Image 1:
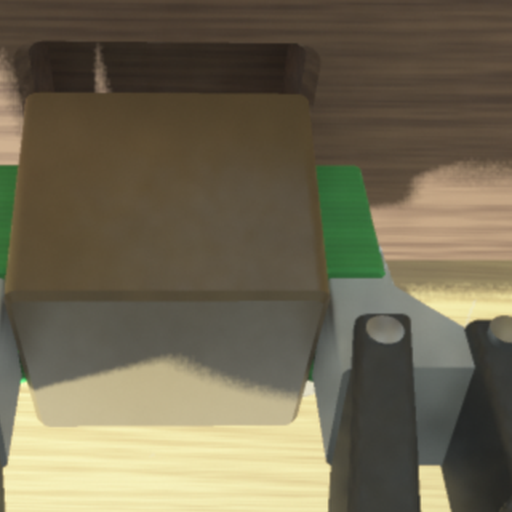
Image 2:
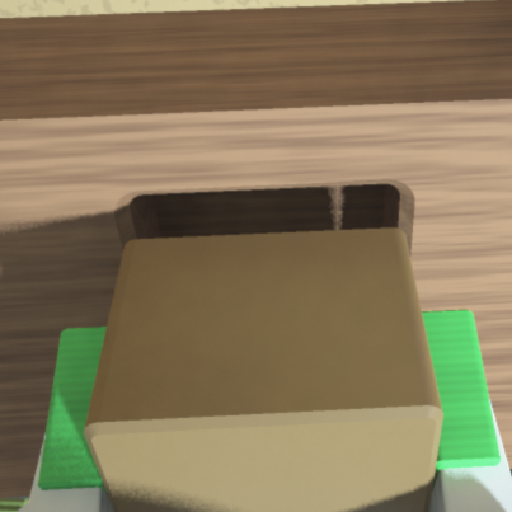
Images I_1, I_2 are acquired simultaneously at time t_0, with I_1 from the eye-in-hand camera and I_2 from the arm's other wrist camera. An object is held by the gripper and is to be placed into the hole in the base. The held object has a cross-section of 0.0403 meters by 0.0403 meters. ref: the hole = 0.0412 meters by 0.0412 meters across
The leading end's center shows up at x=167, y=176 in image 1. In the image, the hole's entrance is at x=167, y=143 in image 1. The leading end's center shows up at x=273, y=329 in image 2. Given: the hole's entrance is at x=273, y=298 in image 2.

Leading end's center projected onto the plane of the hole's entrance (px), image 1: x=167, y=142
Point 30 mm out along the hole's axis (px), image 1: x=167, y=302
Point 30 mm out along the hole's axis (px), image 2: x=274, y=445
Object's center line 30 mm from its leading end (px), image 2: x=274, y=489

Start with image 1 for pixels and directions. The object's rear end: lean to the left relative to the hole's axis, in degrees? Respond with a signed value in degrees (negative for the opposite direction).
0
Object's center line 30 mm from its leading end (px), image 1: x=167, y=344

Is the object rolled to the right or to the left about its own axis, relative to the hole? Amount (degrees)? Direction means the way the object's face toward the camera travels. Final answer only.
0 deg
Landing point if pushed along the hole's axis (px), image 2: x=273, y=299
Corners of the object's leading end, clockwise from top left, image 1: x=32, y=92, x=302, y=93, x=276, y=243, x=58, y=243
